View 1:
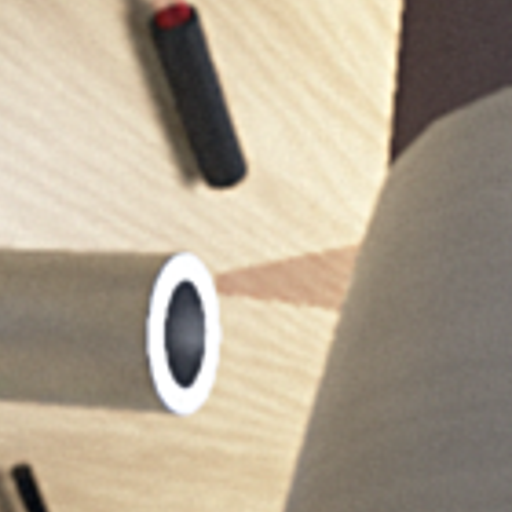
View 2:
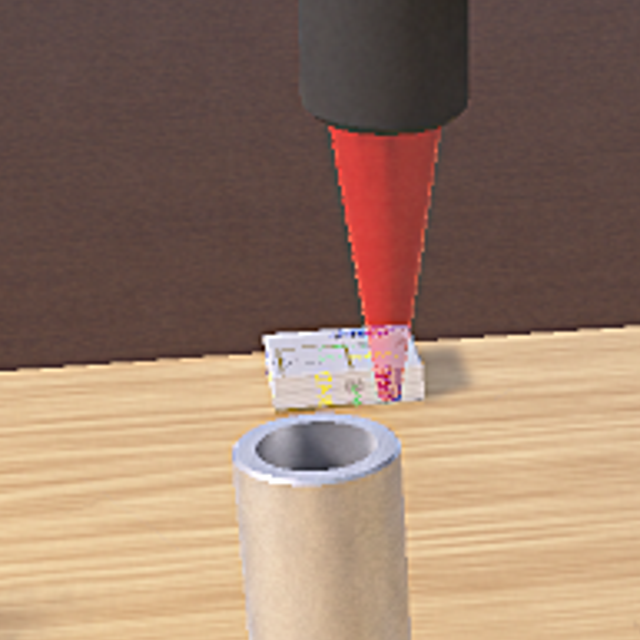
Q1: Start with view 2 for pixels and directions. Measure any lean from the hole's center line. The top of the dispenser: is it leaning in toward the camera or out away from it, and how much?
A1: In toward the camera, 2 degrees
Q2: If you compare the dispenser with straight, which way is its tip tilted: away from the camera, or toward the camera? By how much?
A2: Away from the camera, 2 degrees
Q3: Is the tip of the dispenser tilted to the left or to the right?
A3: The tip is tilted to the left.
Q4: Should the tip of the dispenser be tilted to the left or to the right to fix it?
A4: The tip should be tilted to the right.
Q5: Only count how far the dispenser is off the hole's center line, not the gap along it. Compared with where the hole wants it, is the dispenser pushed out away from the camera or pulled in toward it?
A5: Pulled in
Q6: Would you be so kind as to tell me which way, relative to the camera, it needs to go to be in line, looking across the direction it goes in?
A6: Away from the camera
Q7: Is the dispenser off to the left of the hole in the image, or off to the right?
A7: It's off to the right.
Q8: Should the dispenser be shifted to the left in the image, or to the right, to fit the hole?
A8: It should be shifted to the left.
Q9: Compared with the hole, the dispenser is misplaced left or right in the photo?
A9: Right
